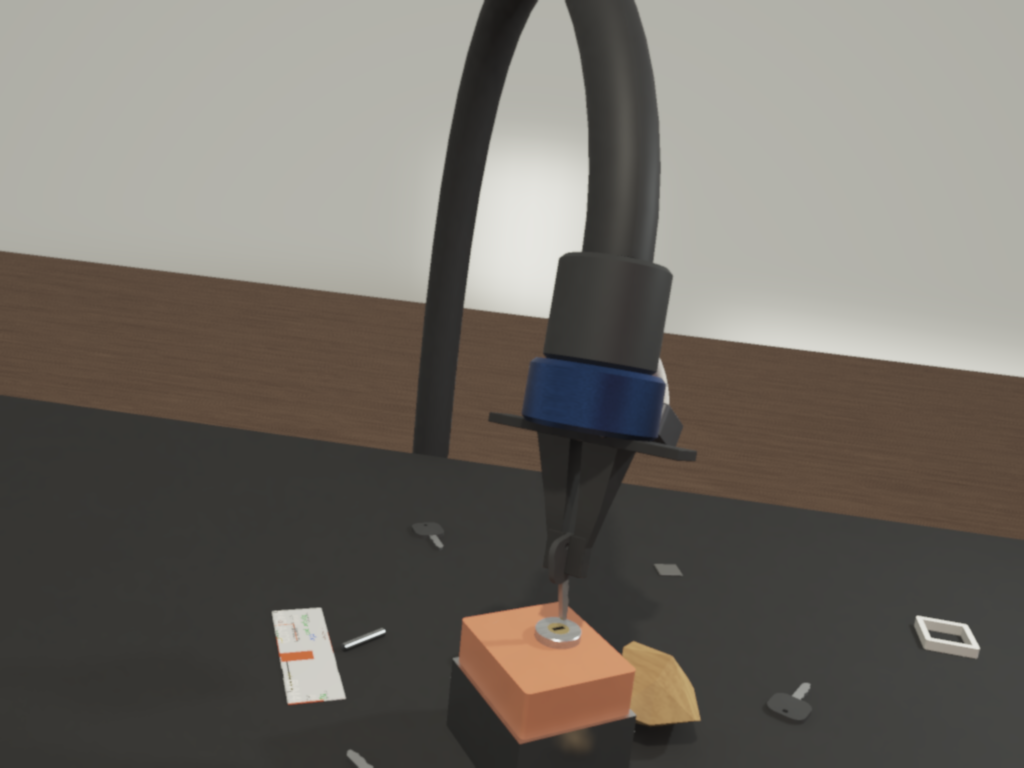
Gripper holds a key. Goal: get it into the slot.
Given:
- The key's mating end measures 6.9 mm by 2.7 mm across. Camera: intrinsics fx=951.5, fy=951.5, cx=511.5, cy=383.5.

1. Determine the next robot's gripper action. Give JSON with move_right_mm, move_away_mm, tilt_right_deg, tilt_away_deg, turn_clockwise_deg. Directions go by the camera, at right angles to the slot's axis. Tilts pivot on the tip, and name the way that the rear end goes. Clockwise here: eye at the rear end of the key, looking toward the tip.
{"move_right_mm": -2.3, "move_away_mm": 1.7, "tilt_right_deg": 6, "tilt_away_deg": -1, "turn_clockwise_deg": 26}

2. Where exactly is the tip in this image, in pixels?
[563, 619]

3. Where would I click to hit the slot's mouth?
[558, 628]

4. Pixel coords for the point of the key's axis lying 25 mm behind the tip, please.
[564, 579]

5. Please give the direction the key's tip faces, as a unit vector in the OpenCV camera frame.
[0.01, 0.97, 0.24]

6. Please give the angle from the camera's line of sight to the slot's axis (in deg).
61

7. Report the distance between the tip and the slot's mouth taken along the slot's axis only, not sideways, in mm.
7

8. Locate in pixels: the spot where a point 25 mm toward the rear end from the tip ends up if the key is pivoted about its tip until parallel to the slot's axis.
[568, 580]

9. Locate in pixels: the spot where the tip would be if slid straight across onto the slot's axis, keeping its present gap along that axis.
[559, 617]

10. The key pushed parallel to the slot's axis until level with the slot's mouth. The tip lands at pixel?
[562, 630]

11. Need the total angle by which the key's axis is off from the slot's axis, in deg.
6

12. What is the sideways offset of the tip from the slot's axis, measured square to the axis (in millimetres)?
3
